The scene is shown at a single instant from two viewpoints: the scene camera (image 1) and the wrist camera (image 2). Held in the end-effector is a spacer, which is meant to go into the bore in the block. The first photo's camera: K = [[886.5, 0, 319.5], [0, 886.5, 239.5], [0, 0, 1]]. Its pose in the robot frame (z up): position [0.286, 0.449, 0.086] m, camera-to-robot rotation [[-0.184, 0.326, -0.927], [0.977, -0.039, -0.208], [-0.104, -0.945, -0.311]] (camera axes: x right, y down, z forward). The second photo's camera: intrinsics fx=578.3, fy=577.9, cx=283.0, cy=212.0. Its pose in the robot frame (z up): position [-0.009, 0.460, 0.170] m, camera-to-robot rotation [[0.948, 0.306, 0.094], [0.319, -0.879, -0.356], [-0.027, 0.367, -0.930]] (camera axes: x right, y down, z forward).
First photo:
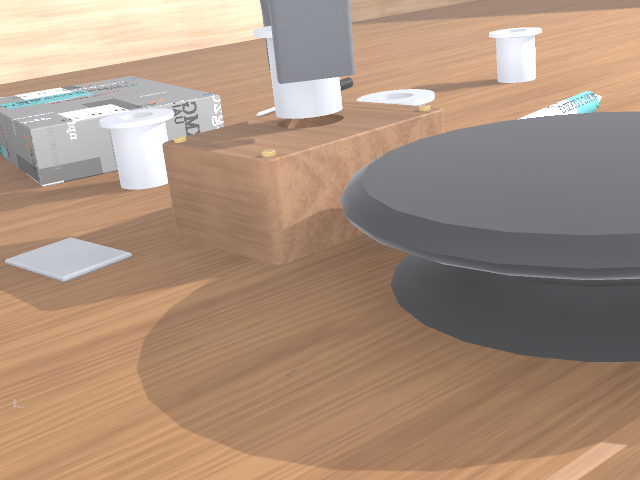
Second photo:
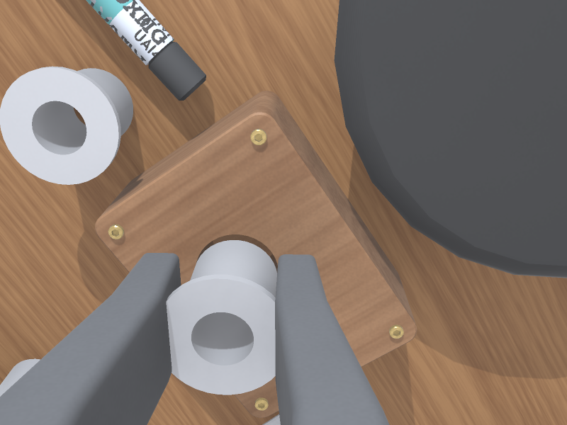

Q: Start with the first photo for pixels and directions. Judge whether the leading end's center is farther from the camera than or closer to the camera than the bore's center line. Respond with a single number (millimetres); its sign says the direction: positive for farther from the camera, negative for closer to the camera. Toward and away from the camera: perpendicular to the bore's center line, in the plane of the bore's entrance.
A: 0.0
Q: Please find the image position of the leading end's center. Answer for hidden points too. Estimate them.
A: [309, 111]
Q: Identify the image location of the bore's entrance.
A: [310, 121]
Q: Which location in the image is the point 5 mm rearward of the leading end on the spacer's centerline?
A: [307, 96]
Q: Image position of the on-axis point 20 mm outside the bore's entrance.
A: [303, 60]
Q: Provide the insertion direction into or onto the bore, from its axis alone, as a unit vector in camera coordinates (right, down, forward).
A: [0.10, 0.94, 0.31]
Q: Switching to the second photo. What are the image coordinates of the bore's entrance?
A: [237, 272]
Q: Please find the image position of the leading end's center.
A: [235, 278]
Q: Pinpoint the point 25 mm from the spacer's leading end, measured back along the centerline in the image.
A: [224, 330]
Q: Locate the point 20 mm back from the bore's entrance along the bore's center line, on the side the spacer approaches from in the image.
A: [228, 311]
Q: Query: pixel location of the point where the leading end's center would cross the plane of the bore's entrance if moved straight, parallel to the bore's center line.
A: [236, 272]
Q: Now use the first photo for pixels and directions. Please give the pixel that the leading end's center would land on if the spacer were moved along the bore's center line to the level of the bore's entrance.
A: [310, 121]
